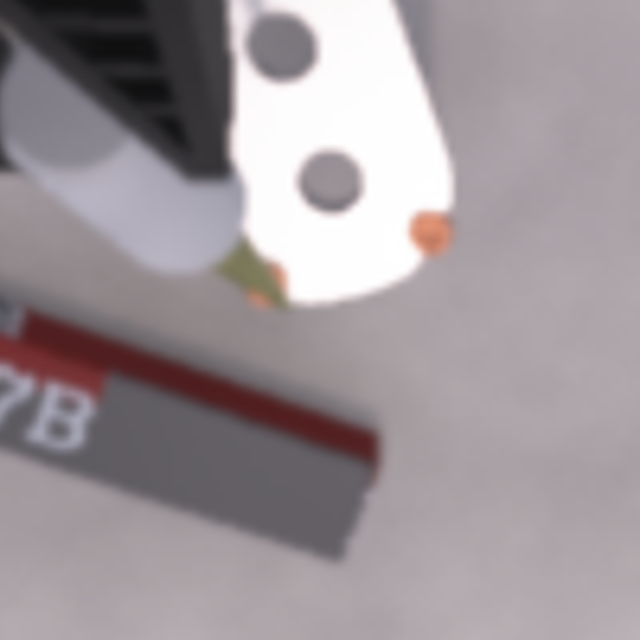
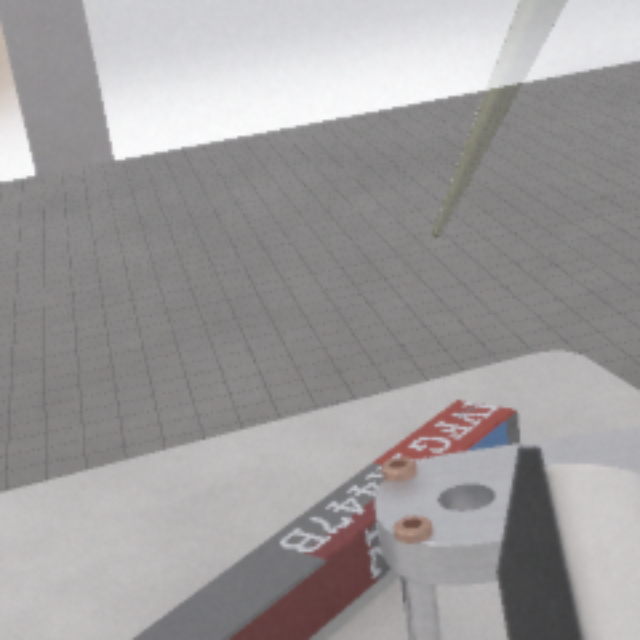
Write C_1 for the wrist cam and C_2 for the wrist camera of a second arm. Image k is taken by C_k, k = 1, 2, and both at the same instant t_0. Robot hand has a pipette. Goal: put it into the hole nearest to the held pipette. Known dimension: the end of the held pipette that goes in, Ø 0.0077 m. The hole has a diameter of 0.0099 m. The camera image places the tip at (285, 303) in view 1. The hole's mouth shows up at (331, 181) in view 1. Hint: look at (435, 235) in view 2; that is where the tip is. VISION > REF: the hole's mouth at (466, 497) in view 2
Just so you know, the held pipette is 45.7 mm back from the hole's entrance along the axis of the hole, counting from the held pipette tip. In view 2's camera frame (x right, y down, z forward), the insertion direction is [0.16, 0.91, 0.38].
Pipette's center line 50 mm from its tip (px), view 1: (182, 205)
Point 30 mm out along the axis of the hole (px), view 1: (326, 250)
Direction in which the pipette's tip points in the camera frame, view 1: [0.01, 0.08, 1.00]
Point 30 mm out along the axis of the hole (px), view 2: (448, 335)
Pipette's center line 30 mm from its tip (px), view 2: (515, 60)
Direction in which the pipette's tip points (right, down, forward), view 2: [-0.36, 0.85, 0.38]
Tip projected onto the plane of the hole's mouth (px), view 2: (463, 485)
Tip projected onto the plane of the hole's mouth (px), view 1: (299, 191)
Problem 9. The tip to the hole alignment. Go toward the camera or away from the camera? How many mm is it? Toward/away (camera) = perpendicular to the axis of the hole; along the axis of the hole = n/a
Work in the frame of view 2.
Toward, 4.5 mm
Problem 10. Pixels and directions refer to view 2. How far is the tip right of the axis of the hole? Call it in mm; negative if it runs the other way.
-0.3
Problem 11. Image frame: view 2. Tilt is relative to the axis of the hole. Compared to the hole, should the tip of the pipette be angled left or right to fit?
Right.
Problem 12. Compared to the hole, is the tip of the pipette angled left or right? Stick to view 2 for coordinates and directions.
Left.
